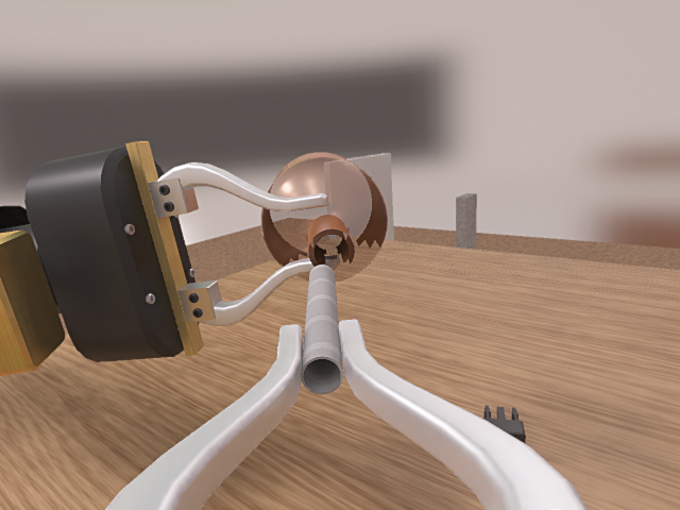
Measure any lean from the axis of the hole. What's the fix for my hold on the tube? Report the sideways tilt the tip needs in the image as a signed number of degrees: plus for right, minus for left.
-2°
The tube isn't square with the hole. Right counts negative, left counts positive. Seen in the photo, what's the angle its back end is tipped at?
2°
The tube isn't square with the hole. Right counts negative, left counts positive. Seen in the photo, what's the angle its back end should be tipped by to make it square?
-2°
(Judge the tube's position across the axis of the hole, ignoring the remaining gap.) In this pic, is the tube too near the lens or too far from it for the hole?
Too far
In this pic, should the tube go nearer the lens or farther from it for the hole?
Nearer
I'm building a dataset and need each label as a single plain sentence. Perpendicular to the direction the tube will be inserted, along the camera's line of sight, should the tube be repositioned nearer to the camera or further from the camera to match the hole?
It should be repositioned nearer to the camera.
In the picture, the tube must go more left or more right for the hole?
More right
